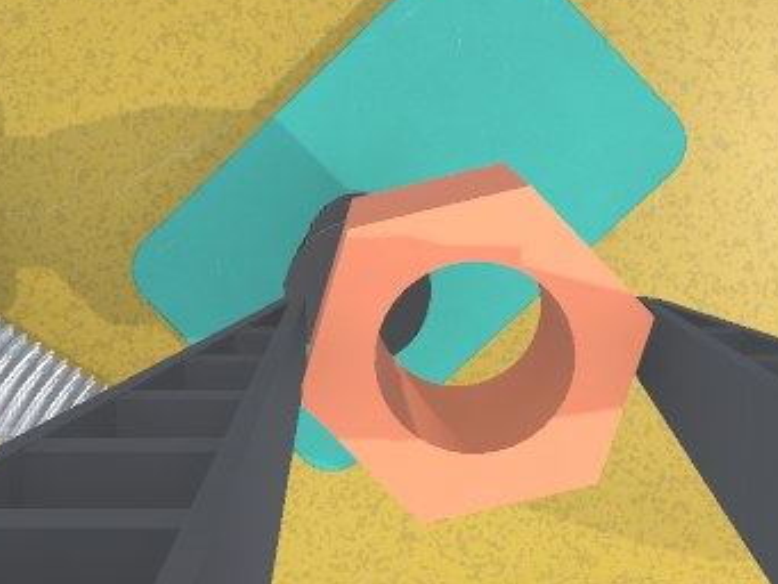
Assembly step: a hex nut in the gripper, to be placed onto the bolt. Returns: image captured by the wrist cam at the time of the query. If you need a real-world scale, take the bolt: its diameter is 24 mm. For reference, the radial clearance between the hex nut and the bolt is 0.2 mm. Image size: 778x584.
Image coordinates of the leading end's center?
[457, 306]
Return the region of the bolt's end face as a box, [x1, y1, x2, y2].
[289, 227, 425, 362]
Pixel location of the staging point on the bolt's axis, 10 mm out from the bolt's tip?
[354, 312]
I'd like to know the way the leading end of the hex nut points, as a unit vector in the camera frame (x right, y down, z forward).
[0.00, -0.12, 0.99]
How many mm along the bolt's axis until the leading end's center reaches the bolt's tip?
Can't tell exactly from nearly end-on: probably 0 to 14 mm. A side view would help.
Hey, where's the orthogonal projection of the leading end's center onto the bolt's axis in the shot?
[355, 310]
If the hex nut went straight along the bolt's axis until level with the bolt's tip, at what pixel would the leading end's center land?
[452, 291]
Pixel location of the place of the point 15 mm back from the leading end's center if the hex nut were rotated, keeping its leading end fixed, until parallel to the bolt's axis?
[467, 337]
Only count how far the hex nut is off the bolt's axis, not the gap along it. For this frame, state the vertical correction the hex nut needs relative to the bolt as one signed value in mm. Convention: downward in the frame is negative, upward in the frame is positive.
-1 mm
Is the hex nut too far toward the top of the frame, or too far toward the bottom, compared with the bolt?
Too far toward the top
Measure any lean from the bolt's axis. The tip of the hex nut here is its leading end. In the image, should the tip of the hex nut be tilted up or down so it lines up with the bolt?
down
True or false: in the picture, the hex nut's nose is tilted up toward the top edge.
True
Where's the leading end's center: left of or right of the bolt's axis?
Right
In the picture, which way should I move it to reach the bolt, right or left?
left
